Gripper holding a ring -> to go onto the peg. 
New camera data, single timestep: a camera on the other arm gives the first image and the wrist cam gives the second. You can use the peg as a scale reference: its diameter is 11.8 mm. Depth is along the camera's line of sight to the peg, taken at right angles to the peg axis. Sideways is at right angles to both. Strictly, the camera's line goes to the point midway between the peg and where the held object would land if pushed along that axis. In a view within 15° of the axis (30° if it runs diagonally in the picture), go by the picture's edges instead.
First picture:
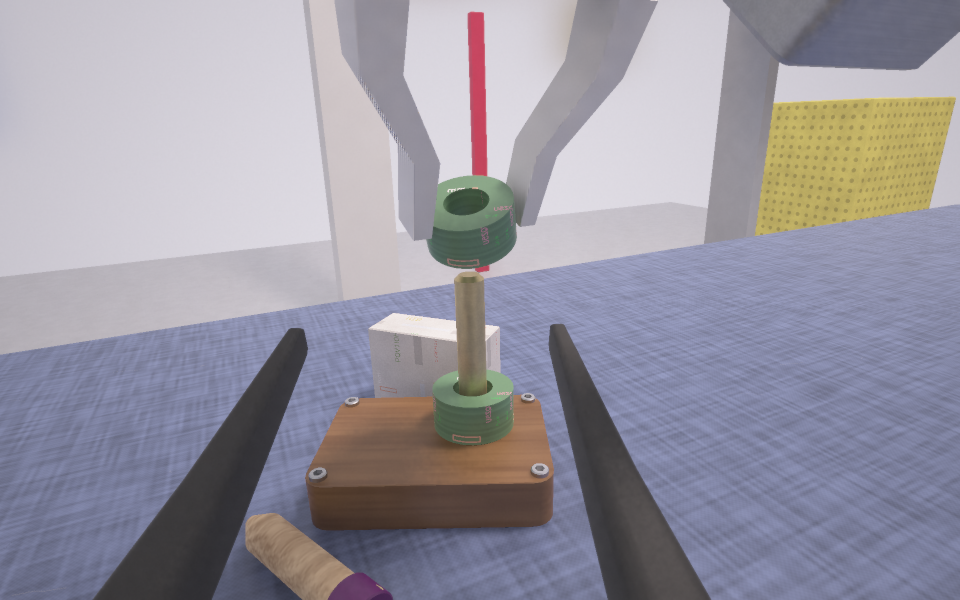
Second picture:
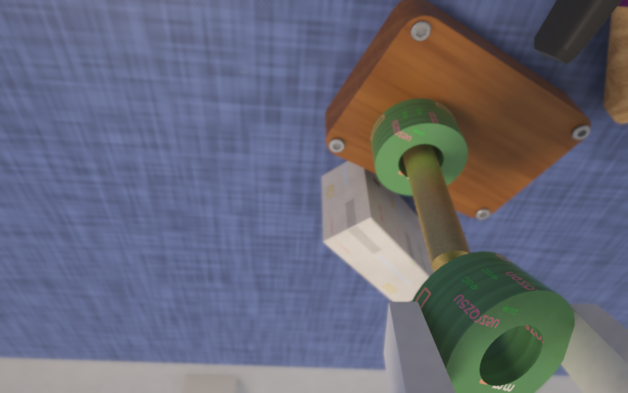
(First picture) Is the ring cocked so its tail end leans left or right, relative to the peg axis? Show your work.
Leading end at (472, 239)
10 mm back along its center line: (468, 218)
If it were straight, that would be at (471, 213)
The difference has a component of 2.7 px left
At about 2.7 px/mm, that's 2.7 / 2.7 = 1.0 mm
Its tail end leans asin(1.0 / 10) = 6° that way, so its leading end points right
=> left
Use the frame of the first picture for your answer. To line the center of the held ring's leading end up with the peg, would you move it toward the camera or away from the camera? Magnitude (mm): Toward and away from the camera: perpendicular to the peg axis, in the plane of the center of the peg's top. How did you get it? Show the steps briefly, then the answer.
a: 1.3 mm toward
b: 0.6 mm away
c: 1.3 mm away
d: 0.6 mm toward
The first picture: leading end at (472, 239), peg at (468, 274)
The second picture: leading end at (463, 309), peg at (453, 268)
Let g be the gap along the axis, d the offset away from the first picture's camera, and s the offset to the right in the first picture
s ≈ 1.7 mm
In the first picture it looks 13.1 mm out along the axis: 0.96 g + 0.27 d = 13.1
In the second picture it looks -0.6 mm across the axis (right is positive): -0.77 d - 0.64 s = -0.6
Solving: g = 13.8 mm, d = -0.6 mm
=> b
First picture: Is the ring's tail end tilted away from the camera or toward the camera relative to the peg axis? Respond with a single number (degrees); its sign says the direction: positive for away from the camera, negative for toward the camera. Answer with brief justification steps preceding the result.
If it were straight, the ring would be seen about 78° from end-on
It's seen about 52° from end-on
Its tail end leans 78 - 52 = 26° toward the camera, so its leading end points away from the camera
=> -26
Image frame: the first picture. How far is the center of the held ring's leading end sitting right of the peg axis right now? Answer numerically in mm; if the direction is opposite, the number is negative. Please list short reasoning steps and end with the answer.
Leading end at (472, 239), peg at (468, 274)
Gap along the axis ≈ 13.8 mm
Pushed straight on, it lands at (473, 274)
Its miss has a component of 4.4 px right
Scale that way ≈ 2.57 px/mm
Offset = 4.4 / 2.57 = 1.7 mm
=> 1.7
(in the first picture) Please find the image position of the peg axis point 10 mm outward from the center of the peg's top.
(468, 249)
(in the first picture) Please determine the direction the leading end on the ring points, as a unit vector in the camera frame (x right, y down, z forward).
[0.11, 0.70, 0.70]
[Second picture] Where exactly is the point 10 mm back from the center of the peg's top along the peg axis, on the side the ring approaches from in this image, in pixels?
(463, 299)
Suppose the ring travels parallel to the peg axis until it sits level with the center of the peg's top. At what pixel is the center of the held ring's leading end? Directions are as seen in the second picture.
(450, 265)
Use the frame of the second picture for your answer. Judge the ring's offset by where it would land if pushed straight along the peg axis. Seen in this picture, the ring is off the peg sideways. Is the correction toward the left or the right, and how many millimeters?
Toward the right, 0.6 mm
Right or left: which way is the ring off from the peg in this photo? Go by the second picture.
It's off to the left.
